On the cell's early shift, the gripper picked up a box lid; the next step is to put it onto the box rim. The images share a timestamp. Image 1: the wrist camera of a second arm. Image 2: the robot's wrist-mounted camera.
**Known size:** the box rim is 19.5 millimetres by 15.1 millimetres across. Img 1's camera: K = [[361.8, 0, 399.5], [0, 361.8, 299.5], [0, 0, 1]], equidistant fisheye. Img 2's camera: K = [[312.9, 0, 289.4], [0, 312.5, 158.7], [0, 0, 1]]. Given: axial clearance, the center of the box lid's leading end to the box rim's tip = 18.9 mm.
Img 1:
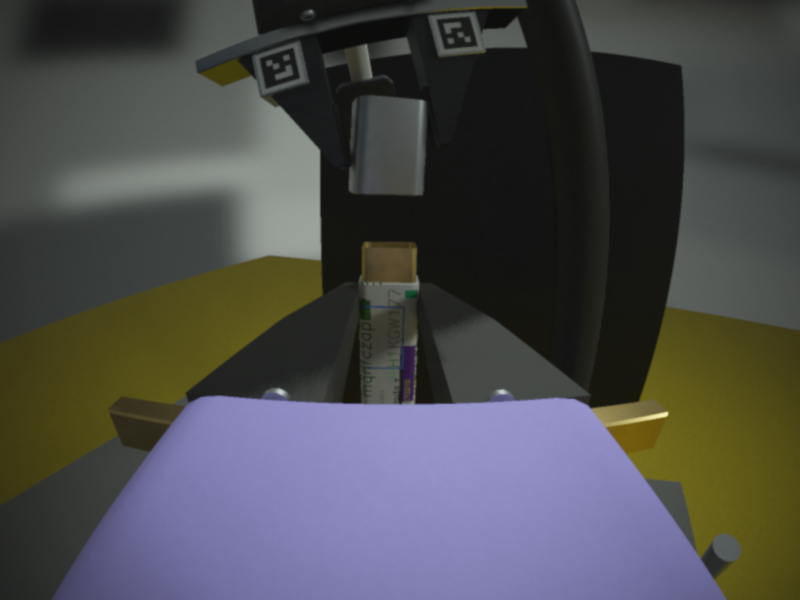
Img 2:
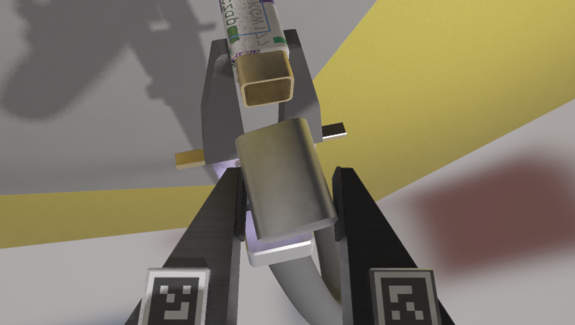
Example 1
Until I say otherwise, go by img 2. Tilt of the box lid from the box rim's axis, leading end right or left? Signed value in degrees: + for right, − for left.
-1

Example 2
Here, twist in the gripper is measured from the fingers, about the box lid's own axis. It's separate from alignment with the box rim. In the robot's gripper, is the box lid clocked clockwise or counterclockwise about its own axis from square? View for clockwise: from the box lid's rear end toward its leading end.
Counterclockwise

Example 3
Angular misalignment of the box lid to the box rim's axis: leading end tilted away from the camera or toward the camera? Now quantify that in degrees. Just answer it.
Toward, 3 deg

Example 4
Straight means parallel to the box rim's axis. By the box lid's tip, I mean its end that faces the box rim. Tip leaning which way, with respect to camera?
Toward the camera.

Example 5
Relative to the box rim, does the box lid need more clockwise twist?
Yes.
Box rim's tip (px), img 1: [389, 244]
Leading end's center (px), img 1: [384, 193]
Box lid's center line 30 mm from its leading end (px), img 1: [388, 111]
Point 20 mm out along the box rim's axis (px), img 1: [390, 190]
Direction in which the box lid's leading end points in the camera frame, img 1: [-0.05, 0.94, 0.34]
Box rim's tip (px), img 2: [268, 92]
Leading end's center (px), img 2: [274, 137]
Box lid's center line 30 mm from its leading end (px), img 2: [297, 221]
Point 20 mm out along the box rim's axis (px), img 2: [279, 139]
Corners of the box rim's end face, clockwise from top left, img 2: [240, 84], [294, 75], [292, 100], [243, 108]
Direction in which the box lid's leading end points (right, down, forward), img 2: [-0.26, -0.90, 0.34]
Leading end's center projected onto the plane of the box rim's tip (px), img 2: [263, 93]
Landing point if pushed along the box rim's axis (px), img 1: [384, 244]
